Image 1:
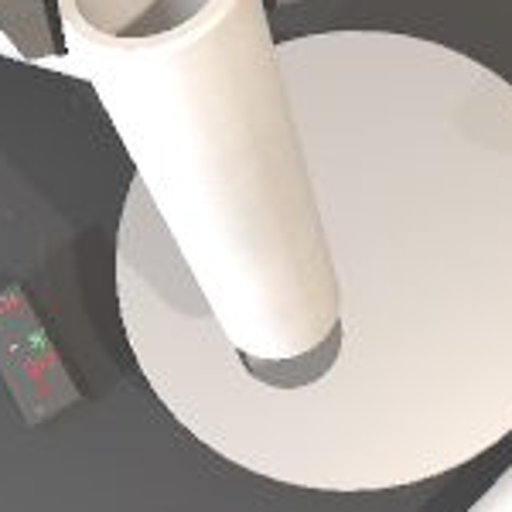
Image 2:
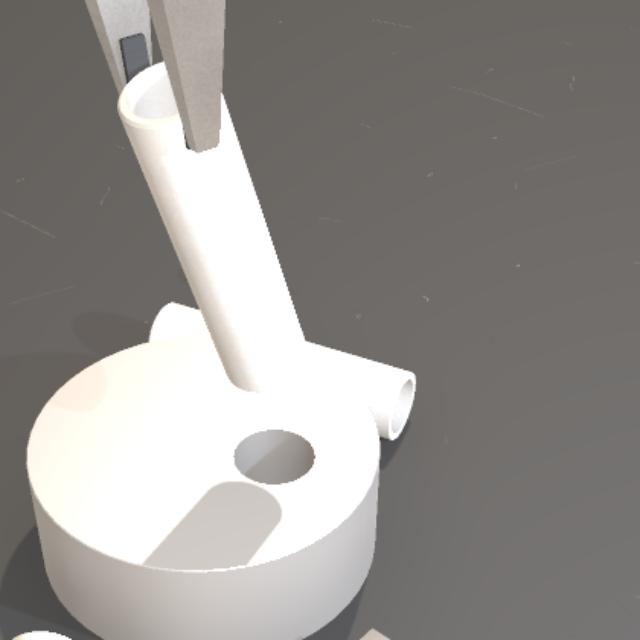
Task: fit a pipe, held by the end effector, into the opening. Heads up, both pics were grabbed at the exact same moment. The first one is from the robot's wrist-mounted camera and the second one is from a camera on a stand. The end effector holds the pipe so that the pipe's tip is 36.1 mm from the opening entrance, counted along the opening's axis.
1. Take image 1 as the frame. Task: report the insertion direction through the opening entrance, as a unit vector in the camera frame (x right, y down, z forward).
[0.19, 0.13, 0.97]
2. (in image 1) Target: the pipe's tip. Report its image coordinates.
[278, 302]
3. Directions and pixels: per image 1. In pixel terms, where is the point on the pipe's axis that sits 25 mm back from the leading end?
[254, 242]
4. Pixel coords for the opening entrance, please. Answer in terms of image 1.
[287, 335]
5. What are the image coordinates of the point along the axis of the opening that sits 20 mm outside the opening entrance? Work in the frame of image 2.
[273, 405]
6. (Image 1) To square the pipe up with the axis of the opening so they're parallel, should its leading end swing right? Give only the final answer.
No
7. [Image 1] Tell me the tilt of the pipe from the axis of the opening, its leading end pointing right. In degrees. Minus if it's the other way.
4
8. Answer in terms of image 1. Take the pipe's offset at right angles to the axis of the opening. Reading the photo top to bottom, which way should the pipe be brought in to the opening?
Toward the bottom
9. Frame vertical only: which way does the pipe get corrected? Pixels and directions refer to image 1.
Toward the bottom
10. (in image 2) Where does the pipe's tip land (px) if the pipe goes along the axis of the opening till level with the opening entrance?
[268, 454]
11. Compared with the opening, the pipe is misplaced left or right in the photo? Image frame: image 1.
Right
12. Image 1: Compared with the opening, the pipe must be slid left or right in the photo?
Left
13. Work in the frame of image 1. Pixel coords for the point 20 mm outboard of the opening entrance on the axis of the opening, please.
[280, 322]
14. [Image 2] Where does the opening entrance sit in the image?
[274, 456]
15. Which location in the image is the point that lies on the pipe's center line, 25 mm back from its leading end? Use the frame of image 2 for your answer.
[243, 298]
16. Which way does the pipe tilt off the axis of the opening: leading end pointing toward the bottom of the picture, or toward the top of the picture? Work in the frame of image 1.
Down
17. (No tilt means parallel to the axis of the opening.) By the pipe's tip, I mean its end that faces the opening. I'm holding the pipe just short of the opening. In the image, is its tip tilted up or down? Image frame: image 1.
Down
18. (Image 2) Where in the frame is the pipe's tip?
[266, 359]
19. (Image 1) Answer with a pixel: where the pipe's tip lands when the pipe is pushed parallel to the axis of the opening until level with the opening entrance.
[293, 328]
